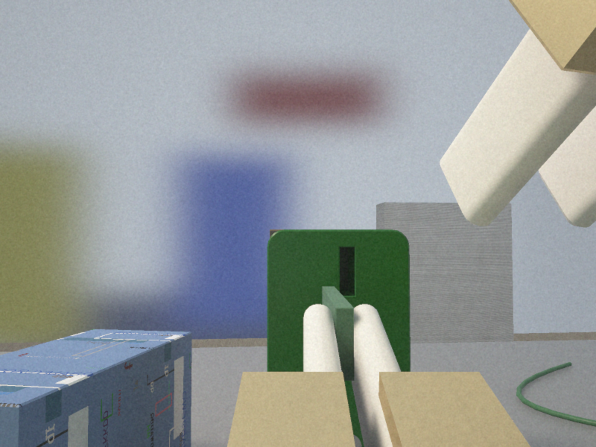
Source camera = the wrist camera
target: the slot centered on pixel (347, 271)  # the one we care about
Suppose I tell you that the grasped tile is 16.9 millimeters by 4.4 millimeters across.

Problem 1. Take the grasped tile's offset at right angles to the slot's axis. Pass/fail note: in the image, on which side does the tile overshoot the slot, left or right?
Left
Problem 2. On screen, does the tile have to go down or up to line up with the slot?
Up
